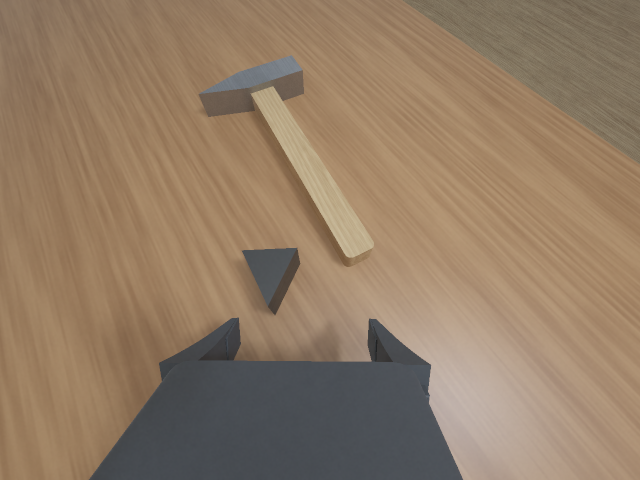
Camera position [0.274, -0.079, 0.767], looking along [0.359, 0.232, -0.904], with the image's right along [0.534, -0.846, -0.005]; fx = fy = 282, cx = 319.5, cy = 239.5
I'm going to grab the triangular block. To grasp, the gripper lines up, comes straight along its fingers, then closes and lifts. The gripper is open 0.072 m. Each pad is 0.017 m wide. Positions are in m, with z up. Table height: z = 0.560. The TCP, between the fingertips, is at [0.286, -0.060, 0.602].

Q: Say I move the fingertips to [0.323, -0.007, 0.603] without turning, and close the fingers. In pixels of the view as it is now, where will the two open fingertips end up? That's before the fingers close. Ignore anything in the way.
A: [212, 235] and [323, 236]

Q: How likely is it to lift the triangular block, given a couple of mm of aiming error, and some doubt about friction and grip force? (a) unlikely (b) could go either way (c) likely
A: a

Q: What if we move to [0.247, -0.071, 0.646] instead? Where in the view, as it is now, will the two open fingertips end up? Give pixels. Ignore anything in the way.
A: [163, 426] and [362, 428]

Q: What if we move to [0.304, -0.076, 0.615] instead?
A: [278, 315] and [414, 316]

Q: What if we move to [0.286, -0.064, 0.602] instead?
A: [245, 336] and [374, 337]

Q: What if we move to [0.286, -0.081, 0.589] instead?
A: [274, 354] and [397, 355]

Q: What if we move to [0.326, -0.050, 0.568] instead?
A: [276, 282] and [375, 283]

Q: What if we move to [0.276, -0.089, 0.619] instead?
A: [265, 381] and [419, 382]
